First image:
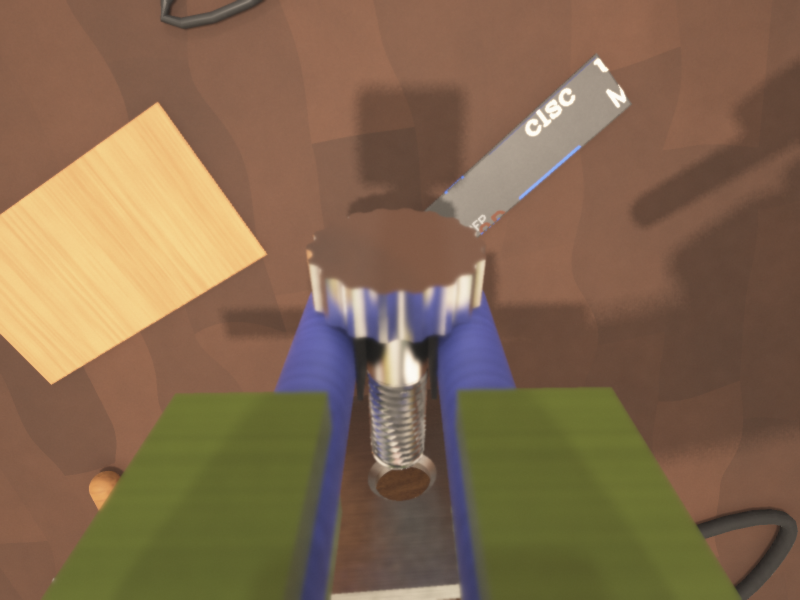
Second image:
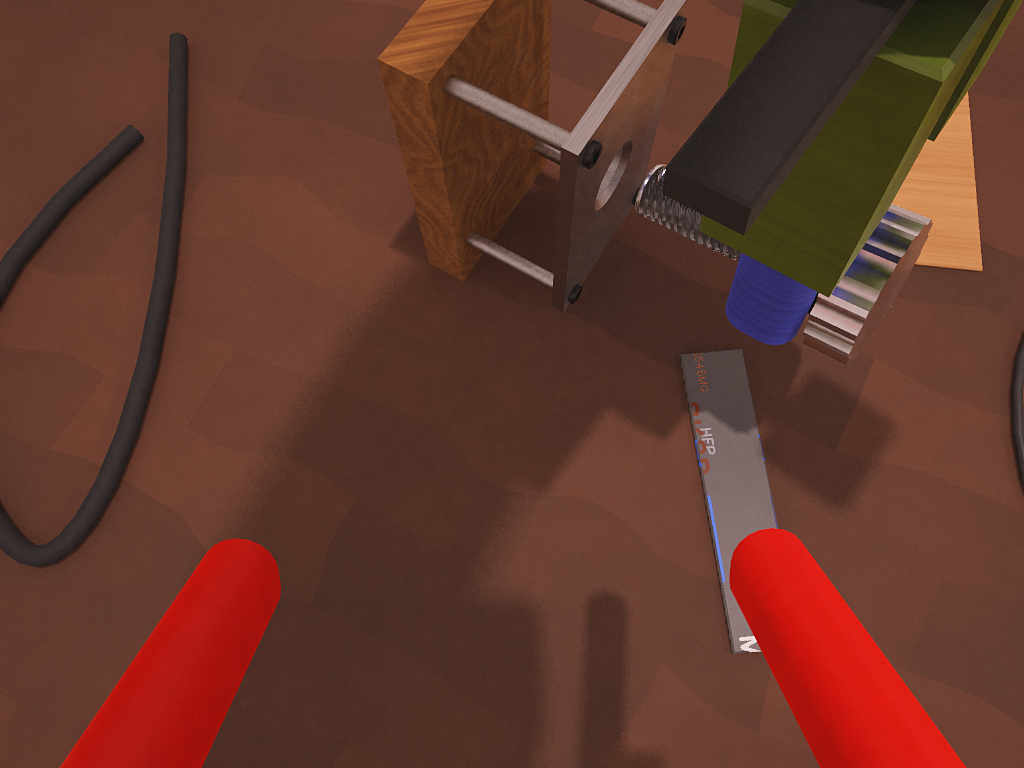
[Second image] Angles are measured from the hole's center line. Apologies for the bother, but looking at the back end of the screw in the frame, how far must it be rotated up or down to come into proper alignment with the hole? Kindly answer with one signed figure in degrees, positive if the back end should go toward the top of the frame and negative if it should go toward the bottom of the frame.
-2°

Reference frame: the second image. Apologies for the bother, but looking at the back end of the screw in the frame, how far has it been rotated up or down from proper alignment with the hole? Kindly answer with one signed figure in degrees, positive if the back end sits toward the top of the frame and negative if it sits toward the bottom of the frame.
+2°

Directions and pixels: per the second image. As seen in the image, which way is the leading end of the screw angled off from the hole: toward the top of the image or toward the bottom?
bottom

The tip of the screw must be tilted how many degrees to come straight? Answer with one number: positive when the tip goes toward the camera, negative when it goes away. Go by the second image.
+14°

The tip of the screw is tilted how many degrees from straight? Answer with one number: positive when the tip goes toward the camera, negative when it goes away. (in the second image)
-14°

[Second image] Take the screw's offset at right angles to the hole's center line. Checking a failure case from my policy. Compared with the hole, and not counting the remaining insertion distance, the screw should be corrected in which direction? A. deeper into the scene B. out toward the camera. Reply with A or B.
A

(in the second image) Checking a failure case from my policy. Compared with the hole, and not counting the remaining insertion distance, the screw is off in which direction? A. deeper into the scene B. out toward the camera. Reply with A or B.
B

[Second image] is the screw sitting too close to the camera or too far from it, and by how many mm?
too close to the camera, 1.4 mm

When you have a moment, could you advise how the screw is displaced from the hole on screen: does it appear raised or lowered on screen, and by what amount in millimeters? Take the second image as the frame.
Raised, 1.0 mm

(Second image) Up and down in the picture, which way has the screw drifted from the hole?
Up
